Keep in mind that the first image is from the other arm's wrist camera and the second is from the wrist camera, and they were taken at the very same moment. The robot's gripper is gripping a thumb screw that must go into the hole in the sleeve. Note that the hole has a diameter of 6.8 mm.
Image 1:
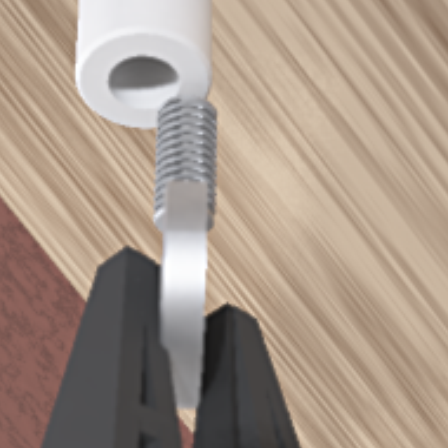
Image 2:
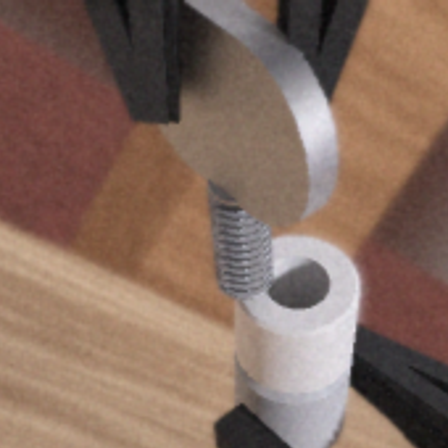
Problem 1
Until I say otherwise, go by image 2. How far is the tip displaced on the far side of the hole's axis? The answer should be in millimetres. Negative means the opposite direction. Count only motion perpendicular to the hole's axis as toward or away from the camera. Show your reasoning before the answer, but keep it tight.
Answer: Image 2: tip at (244, 280), hole at (297, 282)
Image 1: tip at (187, 112), hole at (143, 83)
Let g be the gap along the axis, d the offset away from image 2's camera, and s the offset to the right in image 2
s ≈ -5.3 mm
In image 2 it looks -0.1 mm out along the axis: 0.67 g + 0.75 d + 0.02 s = -0.1
In image 1 it looks 4.3 mm across the axis (right is positive): -0.66 d - 0.75 s = 4.3
Solving: g = 0.6 mm, d = -0.5 mm
=> -0.5
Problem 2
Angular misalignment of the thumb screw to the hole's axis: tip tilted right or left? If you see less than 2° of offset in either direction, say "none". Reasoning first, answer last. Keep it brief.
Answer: Tip at (244, 280)
20 mm back along its center line: (231, 100)
If it were straight, that would be at (245, 115)
The difference has a component of 14.3 px left
At about 11.48 px/mm, that's 14.3 / 11.48 = 1.2 mm
Its tail end leans asin(1.2 / 20) = 3° that way, so its tip points right
=> Right
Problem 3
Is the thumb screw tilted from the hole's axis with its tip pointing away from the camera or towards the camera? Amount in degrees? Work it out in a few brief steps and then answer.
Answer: Tip at (244, 280)
20 mm back along its center line: (231, 100)
If it were straight, that would be at (245, 115)
The difference has a component of 15.1 px away from the camera
At about 8.69 px/mm, that's 15.1 / 8.69 = 1.7 mm
Its tail end leans asin(1.7 / 20) = 5° that way, so its tip points towards the camera
=> Towards, 5°
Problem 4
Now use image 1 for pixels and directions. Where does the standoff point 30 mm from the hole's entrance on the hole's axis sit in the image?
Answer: (136, 362)
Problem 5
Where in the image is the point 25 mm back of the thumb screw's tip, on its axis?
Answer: (180, 351)
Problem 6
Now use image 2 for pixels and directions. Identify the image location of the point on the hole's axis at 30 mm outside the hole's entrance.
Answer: (312, 14)
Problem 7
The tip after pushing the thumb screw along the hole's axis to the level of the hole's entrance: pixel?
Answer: (244, 283)
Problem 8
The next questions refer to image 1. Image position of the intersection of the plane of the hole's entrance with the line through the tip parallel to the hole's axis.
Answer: (187, 109)
